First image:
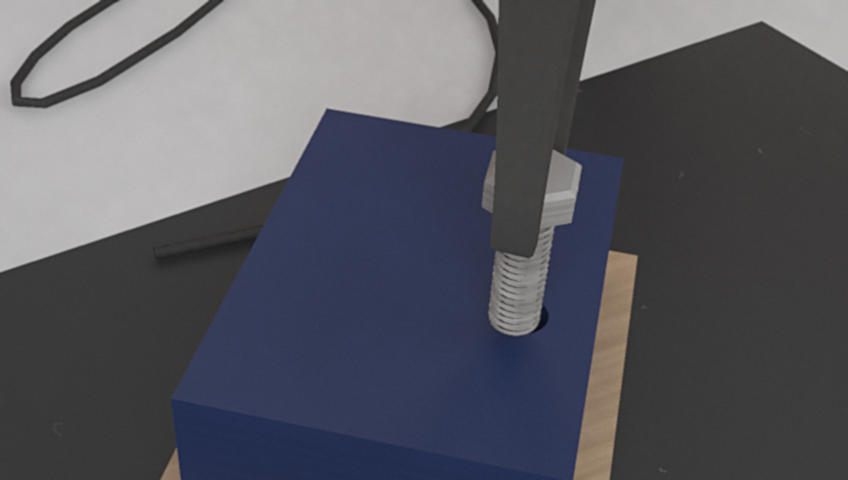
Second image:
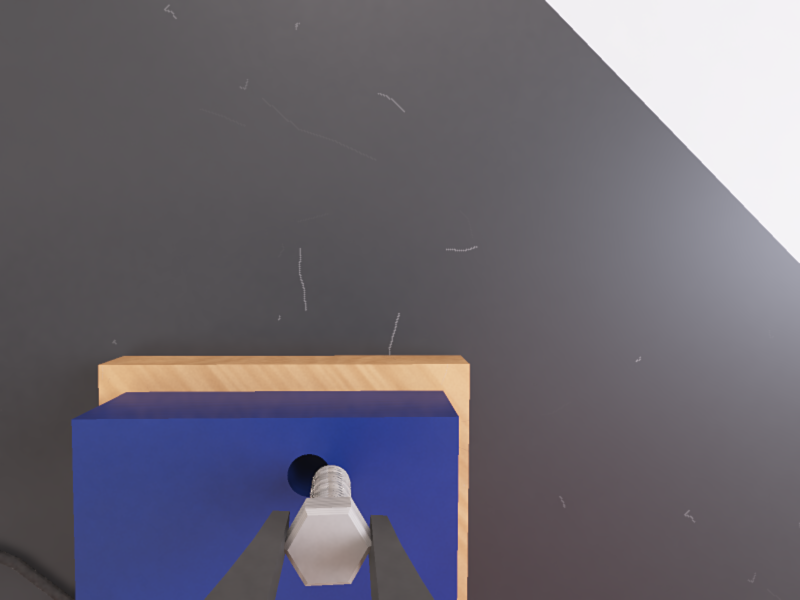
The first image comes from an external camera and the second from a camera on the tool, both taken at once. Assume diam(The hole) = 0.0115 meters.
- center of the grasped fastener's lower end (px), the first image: [513, 318]
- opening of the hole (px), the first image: [519, 313]
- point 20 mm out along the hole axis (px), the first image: [531, 235]
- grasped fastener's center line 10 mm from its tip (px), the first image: [518, 280]
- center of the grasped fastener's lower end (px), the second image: [331, 483]
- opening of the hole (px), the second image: [309, 475]
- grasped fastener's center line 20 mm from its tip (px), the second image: [329, 515]
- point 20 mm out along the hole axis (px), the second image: [300, 505]
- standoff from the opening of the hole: 4 mm
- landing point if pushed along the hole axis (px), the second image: [332, 477]
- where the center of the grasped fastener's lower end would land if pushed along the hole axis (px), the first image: [511, 333]
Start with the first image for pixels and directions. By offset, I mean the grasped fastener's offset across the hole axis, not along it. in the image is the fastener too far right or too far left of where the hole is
too far left
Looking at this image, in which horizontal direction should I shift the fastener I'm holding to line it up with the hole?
To the right.
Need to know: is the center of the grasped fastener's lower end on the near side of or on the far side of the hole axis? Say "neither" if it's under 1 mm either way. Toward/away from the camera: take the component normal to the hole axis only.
near side
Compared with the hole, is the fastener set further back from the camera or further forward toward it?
Further forward
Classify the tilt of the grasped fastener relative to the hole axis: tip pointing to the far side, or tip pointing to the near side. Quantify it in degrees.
3° to the far side
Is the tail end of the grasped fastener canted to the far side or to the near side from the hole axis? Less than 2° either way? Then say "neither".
near side
